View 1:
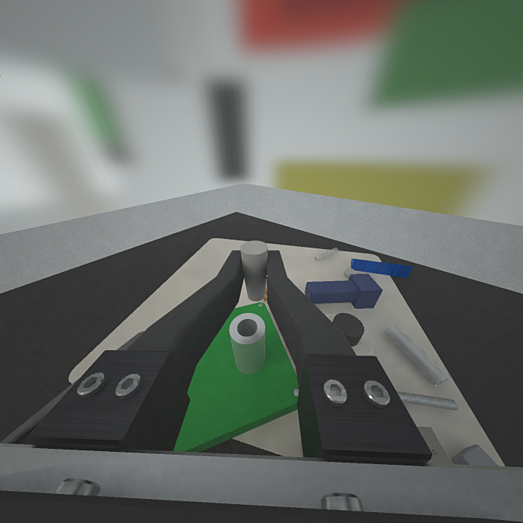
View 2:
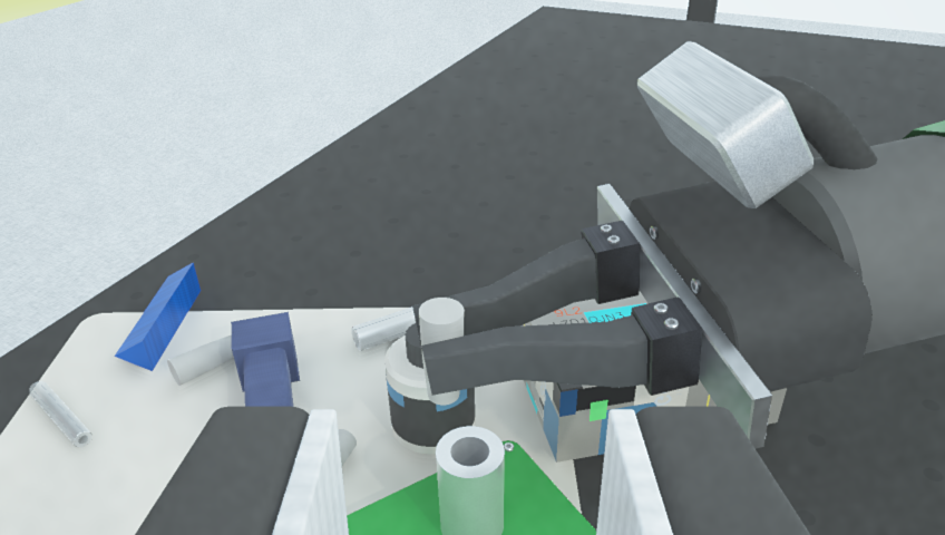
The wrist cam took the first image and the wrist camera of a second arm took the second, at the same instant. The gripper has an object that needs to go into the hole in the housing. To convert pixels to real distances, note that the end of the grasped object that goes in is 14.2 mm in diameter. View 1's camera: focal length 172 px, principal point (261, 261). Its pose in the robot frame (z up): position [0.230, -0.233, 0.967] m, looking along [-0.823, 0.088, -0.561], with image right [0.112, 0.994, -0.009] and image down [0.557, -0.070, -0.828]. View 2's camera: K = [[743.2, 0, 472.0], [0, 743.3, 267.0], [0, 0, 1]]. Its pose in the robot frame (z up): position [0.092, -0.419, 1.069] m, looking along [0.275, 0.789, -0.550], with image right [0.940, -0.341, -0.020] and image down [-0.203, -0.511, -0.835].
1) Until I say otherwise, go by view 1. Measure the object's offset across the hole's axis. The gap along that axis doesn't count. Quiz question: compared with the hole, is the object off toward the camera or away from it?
Away from it
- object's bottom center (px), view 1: (256, 295)
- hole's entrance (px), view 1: (247, 327)
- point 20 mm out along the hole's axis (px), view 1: (245, 308)
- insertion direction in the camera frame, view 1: [0.01, 0.83, 0.56]
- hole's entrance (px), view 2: (470, 451)
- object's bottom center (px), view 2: (443, 393)
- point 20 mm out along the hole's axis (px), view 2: (468, 412)
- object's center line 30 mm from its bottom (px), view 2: (441, 328)
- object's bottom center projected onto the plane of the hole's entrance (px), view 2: (446, 441)
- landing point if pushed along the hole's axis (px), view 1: (257, 318)
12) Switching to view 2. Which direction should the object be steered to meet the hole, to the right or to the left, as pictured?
It should be steered to the right.
